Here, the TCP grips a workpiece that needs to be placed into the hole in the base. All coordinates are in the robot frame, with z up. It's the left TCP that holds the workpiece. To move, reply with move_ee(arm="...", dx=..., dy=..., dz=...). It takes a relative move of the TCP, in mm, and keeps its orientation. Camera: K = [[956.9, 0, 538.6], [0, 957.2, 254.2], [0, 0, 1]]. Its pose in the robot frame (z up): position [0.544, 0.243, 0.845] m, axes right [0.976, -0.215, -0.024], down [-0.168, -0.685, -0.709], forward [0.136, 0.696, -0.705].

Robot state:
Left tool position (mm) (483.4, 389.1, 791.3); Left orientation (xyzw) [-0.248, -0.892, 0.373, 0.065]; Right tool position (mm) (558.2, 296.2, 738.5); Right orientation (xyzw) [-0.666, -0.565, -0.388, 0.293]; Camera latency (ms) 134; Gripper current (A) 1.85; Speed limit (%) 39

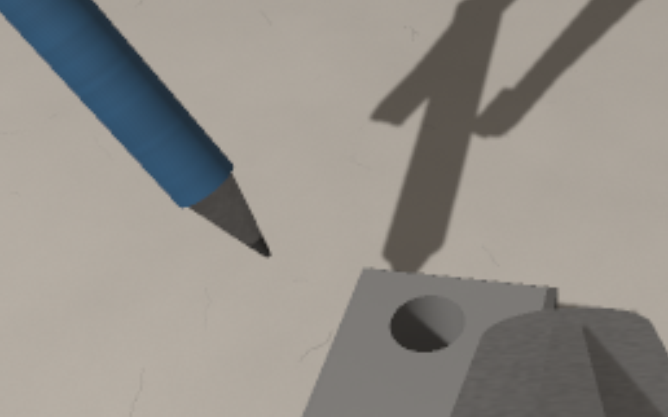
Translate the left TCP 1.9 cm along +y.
move_ee(arm="left", dx=0.0, dy=19.0, dz=0.0)
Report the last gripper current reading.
1.85 A
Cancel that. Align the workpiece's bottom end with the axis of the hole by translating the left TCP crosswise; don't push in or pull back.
move_ee(arm="left", dx=25.7, dy=-20.3, dz=0.0)
